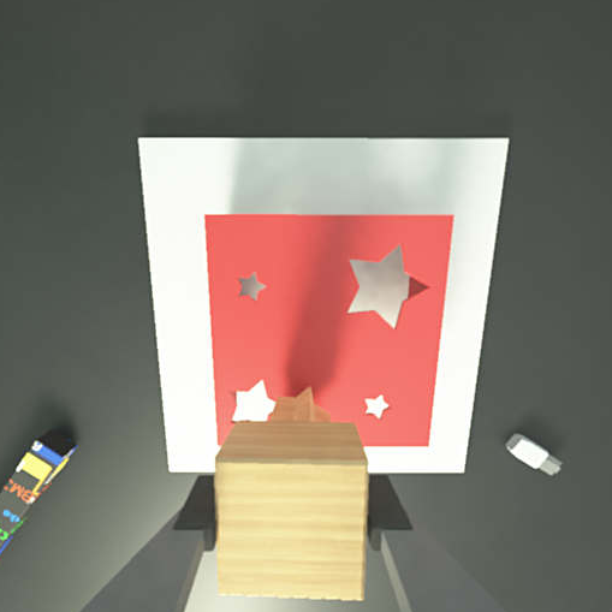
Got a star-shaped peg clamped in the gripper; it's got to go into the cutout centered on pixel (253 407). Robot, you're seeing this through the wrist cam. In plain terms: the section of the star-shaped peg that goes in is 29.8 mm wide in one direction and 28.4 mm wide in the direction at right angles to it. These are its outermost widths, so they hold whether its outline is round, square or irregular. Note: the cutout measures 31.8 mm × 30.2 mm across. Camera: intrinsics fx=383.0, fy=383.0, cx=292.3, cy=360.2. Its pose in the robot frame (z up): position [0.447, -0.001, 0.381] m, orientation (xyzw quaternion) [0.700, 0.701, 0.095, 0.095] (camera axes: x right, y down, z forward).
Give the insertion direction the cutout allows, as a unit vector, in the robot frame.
[0.00, 0.00, -1.00]
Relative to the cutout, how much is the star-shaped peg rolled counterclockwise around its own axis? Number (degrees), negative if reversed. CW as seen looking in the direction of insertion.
0
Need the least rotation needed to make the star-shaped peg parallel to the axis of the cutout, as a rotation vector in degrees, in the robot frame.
[-3, 6, 0]
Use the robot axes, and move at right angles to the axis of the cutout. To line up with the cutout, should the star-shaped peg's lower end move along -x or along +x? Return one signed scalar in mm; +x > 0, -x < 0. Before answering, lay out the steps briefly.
Move right ≈ -26.1 mm, along [0.10, 0.99, 0.00]
Move farther from the camera ≈ 2.5 mm, along [0.99, -0.10, 0.00]
x: -26.1 × 0.1 + 2.5 × 0.99 = -0.1 mm
Final answer: -0.1
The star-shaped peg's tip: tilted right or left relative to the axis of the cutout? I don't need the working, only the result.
Right
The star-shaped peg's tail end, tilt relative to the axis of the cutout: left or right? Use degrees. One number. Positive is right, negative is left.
-3
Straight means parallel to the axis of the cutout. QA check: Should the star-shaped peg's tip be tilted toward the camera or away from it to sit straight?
The tip should be tilted 6° toward the camera.
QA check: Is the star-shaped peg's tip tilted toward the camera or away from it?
The tip is tilted 6° away from the camera.
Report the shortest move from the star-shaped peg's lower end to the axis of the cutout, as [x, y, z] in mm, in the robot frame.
[-0.3, -26.2, 0.0]
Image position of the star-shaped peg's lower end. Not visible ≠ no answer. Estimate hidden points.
(300, 412)
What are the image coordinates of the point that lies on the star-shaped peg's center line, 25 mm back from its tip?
(299, 427)
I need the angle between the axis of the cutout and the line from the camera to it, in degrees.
23
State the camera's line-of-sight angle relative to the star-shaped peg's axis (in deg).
17
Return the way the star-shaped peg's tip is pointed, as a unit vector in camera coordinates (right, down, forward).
[0.05, -0.16, 0.99]
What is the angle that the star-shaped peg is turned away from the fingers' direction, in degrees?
4
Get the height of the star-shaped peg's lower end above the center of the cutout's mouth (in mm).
6.0
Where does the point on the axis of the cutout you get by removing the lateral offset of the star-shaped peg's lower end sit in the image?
(252, 411)
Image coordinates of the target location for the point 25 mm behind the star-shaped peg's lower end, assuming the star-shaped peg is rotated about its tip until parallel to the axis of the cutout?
(301, 432)
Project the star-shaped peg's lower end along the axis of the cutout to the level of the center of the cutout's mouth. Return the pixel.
(300, 407)
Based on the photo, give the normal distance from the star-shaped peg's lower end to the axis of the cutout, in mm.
26.2
